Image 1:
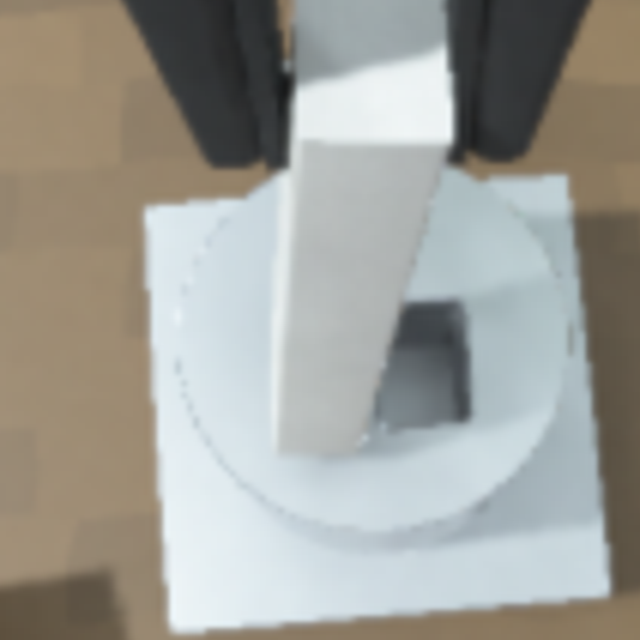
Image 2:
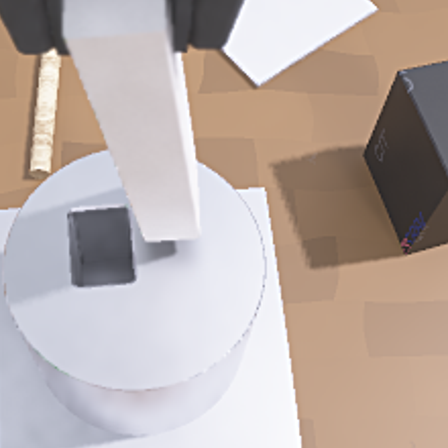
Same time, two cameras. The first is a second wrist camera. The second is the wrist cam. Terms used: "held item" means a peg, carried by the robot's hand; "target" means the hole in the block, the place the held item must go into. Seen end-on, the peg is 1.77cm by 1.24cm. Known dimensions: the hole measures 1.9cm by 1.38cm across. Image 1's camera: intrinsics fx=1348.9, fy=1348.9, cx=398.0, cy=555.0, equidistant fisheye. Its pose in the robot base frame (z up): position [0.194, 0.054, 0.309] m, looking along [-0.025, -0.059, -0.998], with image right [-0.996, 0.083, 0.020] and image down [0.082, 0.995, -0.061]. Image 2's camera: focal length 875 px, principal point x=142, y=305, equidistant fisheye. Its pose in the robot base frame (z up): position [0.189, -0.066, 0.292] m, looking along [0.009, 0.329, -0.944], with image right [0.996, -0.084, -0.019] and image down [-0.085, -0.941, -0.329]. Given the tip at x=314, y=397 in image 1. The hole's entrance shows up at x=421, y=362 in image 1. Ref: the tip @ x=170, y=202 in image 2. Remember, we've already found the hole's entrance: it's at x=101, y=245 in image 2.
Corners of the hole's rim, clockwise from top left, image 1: x=370, y=305, x=460, y=298, x=472, y=420, x=380, y=427
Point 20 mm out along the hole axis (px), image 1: x=426, y=332
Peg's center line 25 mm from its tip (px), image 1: x=324, y=337
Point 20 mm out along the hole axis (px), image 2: x=96, y=207
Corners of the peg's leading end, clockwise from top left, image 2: x=141, y=166, x=196, y=163, x=200, y=238, x=144, y=241
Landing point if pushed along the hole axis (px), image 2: x=170, y=217
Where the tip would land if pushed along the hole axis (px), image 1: x=316, y=407
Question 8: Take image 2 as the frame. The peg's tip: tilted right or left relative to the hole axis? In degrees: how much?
Right, 6°
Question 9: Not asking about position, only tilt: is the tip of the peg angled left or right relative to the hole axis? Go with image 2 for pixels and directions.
Right
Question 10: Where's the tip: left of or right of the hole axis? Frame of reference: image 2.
Right
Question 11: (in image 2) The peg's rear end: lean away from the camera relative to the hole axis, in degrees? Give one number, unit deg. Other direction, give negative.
-8
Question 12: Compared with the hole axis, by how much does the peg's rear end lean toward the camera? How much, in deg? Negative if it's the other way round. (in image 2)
8
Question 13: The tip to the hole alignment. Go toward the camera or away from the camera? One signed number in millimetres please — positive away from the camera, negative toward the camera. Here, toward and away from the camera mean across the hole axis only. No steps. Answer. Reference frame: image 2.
-6
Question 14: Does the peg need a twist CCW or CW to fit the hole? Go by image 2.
It needs a 3° twist CCW.
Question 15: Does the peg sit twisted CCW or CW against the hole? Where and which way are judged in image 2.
It sits twisted 3° CW.
